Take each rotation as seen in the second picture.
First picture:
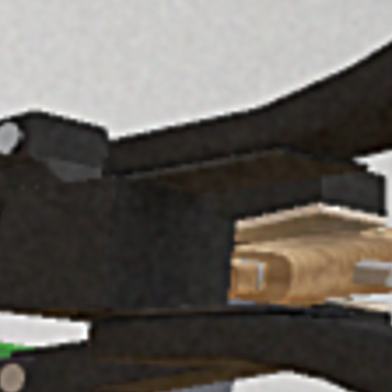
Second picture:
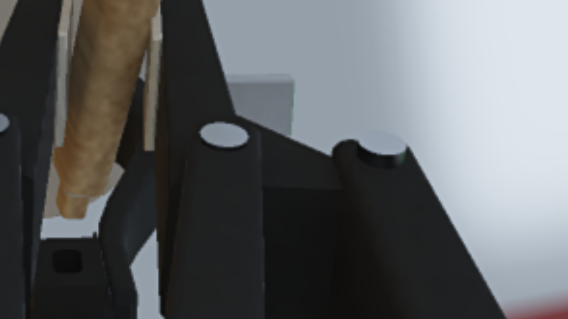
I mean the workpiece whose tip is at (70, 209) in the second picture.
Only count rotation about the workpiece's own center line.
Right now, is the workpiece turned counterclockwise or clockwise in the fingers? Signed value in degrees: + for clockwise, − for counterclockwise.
-16.5
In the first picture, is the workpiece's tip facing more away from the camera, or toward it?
Toward
